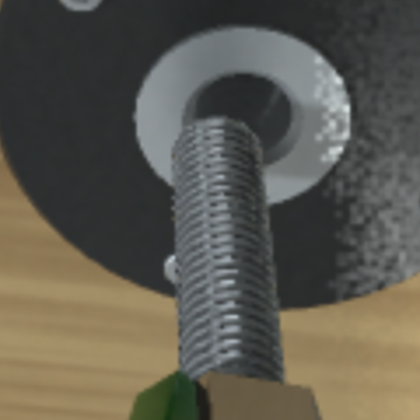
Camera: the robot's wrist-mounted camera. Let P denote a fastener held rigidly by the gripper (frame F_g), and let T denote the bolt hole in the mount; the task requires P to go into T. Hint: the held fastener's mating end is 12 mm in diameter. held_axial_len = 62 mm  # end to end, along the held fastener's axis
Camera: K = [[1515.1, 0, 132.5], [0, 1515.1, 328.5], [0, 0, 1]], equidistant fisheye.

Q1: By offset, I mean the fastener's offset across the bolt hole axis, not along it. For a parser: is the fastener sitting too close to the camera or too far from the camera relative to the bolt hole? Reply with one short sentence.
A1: It is too far from the camera.
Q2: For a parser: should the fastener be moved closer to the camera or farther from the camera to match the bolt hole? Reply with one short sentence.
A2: It should be moved closer to the camera.
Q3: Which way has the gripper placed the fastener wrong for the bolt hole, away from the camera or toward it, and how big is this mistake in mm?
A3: Away from the camera, 1.9 mm.
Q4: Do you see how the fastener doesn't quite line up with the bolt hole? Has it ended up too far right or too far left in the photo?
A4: It's ended up too far left.
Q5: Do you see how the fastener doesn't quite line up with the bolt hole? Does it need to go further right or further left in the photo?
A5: It needs to go further right.
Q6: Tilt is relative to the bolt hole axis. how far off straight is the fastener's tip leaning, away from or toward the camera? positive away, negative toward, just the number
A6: -1.9°
